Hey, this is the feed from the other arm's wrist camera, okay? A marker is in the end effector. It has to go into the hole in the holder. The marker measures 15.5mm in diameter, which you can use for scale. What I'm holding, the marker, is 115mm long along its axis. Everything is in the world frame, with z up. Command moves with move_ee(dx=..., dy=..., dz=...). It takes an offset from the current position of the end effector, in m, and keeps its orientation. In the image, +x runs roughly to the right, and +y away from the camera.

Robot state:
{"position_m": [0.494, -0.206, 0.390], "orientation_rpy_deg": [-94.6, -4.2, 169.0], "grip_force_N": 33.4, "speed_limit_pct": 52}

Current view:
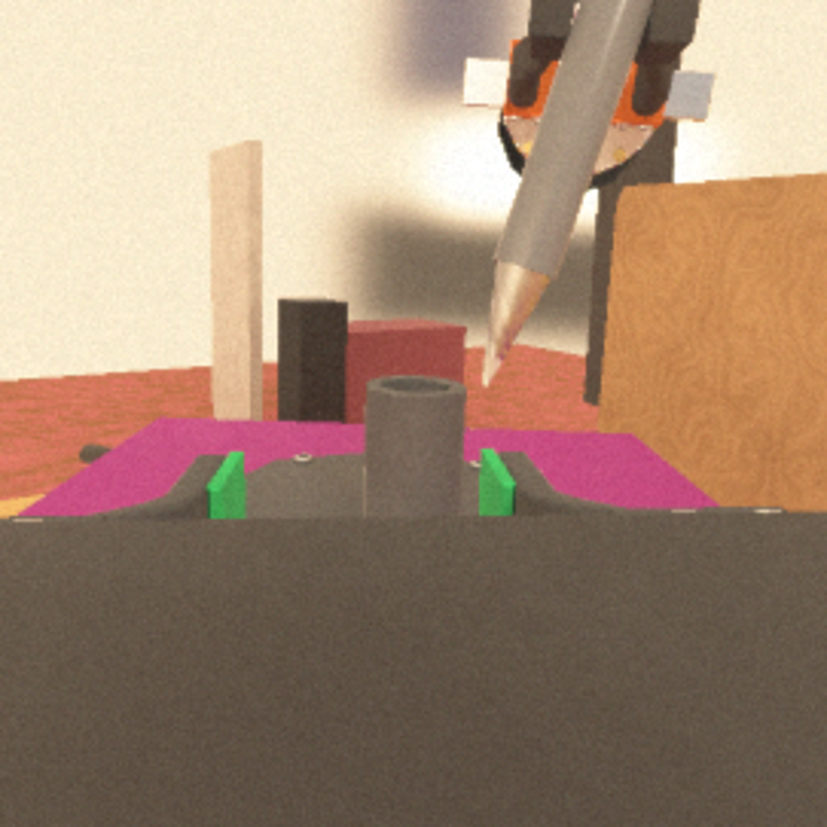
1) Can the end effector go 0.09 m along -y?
move_ee(dx=0.000, dy=-0.090, dz=0.000)
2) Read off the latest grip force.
33.4 N
